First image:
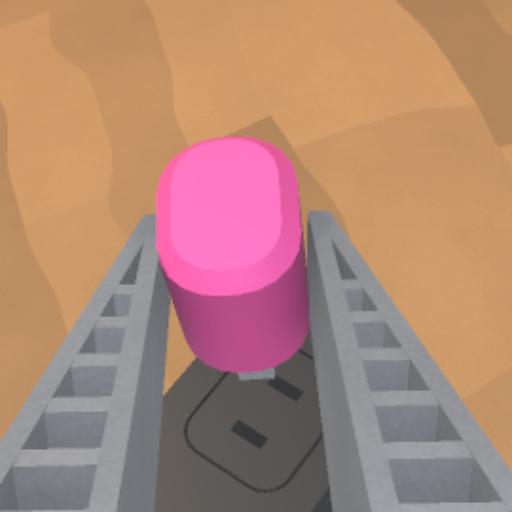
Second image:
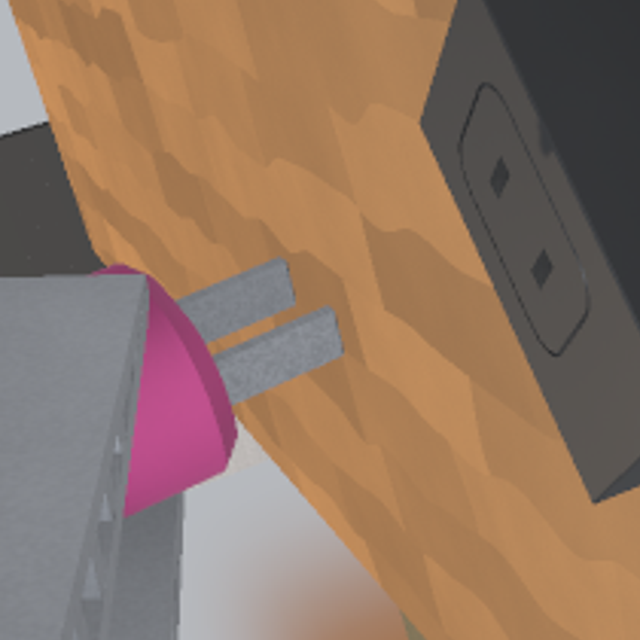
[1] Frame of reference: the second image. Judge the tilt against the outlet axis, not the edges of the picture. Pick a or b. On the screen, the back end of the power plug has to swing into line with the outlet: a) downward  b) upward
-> b

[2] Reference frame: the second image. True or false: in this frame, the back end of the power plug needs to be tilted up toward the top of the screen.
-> True

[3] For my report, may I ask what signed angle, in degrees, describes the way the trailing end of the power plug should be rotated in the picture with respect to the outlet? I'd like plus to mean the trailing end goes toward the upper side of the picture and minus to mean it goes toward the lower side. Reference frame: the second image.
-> +4°

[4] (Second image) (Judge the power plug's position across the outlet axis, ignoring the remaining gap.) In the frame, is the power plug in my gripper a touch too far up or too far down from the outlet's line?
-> down

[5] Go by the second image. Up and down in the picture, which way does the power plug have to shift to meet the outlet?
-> Up

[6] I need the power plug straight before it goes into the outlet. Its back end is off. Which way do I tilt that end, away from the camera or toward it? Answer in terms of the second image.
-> Away from the camera.

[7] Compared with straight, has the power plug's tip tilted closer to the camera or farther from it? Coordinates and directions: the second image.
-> Farther from the camera.

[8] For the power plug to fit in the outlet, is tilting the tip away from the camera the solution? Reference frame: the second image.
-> No

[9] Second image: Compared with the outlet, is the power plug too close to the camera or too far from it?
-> Too close

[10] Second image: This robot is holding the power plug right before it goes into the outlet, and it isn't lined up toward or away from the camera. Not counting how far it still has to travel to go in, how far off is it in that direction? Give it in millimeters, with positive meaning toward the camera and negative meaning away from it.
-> +1 mm
